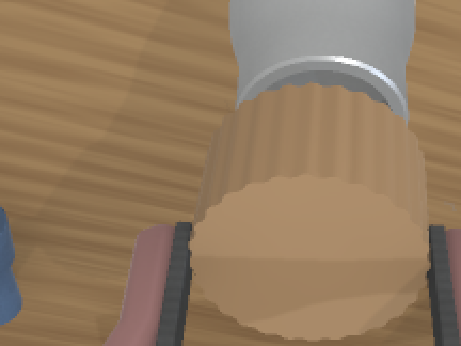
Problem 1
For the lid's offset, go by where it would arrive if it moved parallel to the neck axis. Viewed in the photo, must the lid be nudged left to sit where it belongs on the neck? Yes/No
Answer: No
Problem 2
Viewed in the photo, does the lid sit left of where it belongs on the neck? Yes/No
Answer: Yes
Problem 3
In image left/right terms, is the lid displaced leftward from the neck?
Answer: Yes
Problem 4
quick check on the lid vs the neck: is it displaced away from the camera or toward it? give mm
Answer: away from the camera, 1.6 mm
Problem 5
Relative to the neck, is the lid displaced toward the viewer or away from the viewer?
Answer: Away from the viewer
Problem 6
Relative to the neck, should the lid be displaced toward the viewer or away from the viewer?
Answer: Toward the viewer
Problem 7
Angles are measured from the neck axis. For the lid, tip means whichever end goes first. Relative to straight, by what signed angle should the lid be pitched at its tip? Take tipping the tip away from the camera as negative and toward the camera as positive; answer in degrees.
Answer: +6°
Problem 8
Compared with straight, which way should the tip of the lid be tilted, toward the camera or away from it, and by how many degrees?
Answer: Toward the camera, 6°
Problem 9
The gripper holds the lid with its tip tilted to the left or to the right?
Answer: The tip is tilted to the right.
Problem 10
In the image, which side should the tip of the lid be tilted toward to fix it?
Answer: Left
